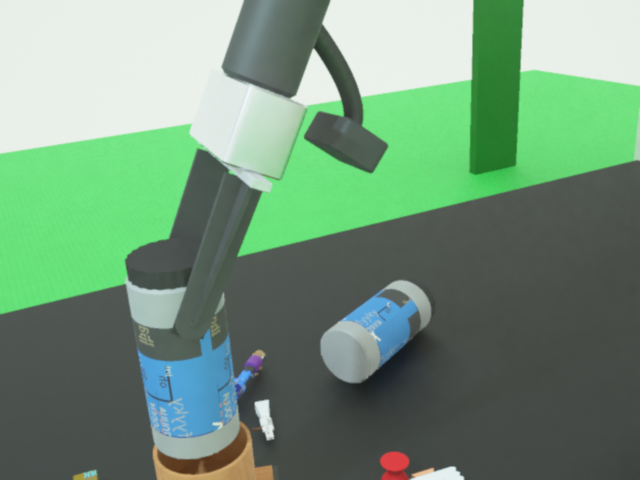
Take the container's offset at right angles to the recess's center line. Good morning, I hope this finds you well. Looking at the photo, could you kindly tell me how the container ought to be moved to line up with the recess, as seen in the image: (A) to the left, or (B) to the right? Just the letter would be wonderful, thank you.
B
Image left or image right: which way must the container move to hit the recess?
Image right
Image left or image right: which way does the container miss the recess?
Image left
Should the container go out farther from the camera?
No
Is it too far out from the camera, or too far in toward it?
Too far out from the camera, 7.0 mm.
